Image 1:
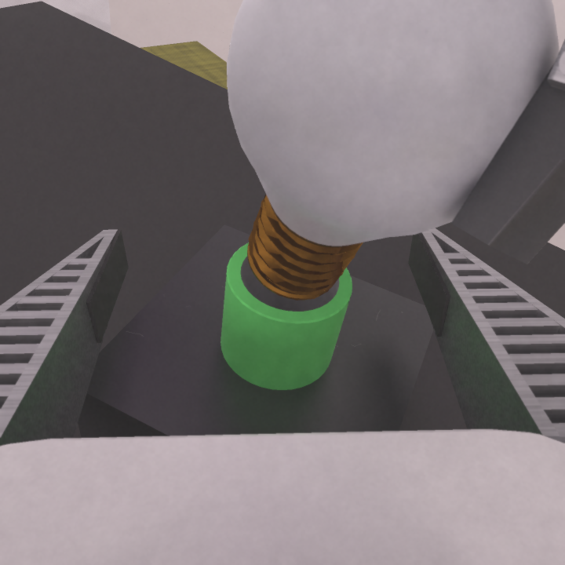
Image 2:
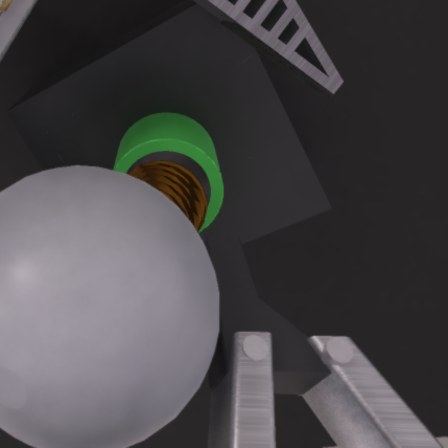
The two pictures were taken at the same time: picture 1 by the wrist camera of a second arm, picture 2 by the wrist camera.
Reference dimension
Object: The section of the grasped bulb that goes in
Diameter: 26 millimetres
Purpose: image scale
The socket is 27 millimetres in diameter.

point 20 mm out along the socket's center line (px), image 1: [301, 215]
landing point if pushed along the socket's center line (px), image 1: [290, 275]
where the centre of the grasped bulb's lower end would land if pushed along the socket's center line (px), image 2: [165, 192]

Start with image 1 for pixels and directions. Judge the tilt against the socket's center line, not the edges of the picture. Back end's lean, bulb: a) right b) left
a

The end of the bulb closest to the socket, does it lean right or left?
It leans left.

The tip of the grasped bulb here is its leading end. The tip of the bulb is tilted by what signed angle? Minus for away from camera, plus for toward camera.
-14°

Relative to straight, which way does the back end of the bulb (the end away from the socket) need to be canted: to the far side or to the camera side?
Far side
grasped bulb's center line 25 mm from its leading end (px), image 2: [136, 234]
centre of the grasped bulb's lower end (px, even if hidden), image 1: [293, 259]
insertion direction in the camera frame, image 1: [-0.13, 0.73, 0.67]
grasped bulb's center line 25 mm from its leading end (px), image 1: [323, 200]
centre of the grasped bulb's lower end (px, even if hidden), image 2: [165, 200]

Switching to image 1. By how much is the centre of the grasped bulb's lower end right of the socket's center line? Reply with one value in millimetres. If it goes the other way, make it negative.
-0.1
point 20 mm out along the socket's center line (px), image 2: [165, 223]
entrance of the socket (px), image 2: [165, 192]
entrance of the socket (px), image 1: [290, 275]
